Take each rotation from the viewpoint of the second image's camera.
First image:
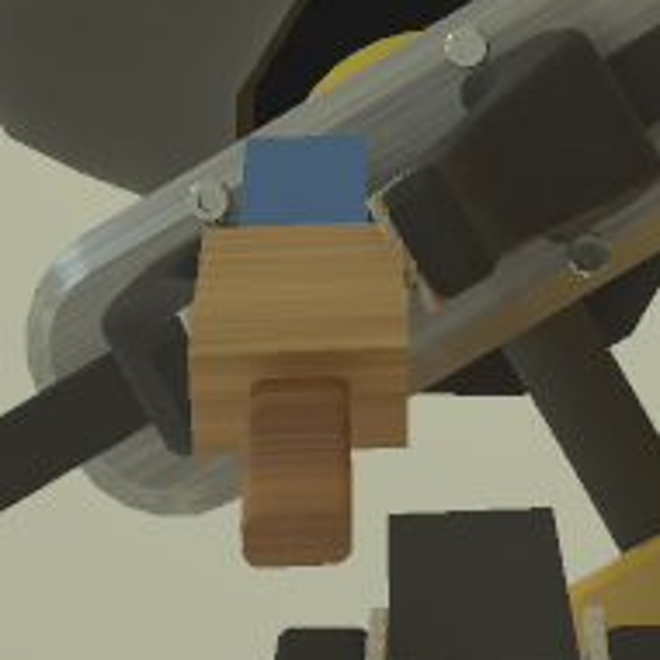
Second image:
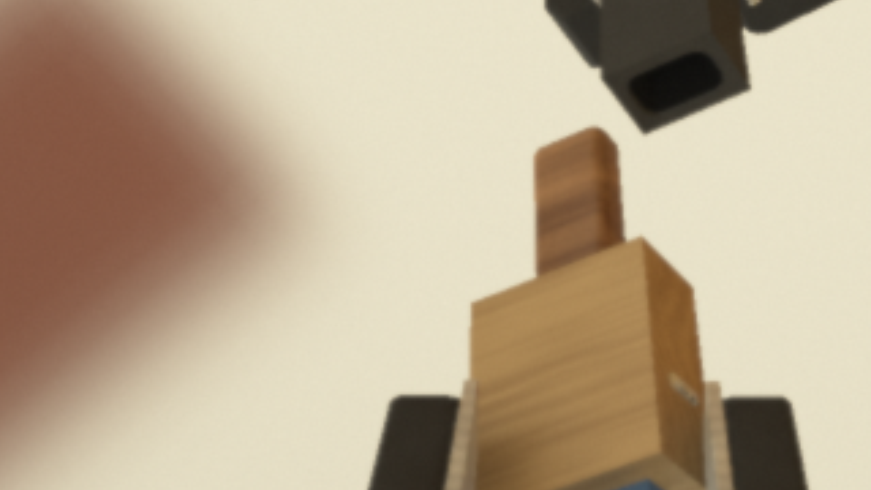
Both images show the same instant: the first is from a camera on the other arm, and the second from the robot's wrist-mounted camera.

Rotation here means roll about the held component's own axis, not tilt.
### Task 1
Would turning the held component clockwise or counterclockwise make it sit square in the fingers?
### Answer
clockwise
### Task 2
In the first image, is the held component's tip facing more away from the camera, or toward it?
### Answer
toward
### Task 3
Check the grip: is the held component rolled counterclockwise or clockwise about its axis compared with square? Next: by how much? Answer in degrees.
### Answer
counterclockwise, 31°
